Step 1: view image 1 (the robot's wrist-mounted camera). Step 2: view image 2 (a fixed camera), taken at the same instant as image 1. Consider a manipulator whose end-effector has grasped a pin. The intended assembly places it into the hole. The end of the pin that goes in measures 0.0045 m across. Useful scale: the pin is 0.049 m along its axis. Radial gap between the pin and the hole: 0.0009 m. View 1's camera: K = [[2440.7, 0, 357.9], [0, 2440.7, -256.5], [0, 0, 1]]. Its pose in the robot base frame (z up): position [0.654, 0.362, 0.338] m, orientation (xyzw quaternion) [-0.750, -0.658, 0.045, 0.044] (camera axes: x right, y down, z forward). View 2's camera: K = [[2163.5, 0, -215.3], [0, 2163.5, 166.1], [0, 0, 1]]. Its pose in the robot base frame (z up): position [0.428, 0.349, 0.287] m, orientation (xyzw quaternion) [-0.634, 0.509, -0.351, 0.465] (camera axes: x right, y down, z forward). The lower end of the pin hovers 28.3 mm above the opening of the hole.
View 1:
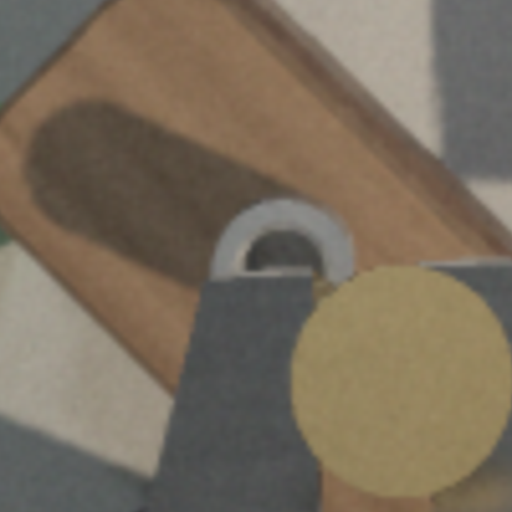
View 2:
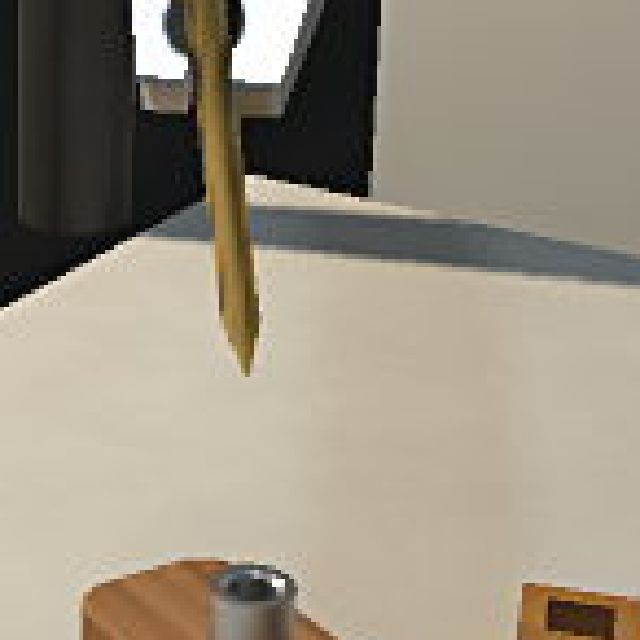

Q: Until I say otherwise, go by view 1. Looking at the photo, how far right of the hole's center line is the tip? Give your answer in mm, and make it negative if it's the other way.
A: +2
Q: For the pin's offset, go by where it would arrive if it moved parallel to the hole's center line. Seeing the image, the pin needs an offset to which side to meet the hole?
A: The left
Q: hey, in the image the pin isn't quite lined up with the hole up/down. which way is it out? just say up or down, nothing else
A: up
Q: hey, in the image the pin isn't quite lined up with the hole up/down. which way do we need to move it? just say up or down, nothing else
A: down
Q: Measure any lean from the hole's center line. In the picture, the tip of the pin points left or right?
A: left
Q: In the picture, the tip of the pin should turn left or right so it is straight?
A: right
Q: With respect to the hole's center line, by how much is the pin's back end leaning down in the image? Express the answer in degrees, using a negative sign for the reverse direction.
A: -2
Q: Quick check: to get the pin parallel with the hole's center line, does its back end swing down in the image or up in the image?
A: down
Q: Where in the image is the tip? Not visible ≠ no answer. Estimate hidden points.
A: (291, 300)
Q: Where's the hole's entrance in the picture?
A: (283, 272)
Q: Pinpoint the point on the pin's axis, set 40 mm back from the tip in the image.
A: (376, 362)
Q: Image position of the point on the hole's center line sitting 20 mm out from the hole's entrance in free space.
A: (271, 298)
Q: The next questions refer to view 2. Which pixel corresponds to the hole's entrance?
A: (252, 585)
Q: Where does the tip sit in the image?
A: (247, 374)
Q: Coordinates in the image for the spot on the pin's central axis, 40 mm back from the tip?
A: (210, 52)
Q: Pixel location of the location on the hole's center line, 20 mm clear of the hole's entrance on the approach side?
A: (259, 437)
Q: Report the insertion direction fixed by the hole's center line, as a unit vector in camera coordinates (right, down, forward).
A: [0.03, 0.95, 0.32]
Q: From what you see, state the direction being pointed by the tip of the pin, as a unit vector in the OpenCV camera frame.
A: [0.17, 0.94, 0.29]
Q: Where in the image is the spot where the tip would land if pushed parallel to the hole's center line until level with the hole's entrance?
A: (238, 585)
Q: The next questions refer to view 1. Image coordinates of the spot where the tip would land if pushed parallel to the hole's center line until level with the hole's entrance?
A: (305, 262)
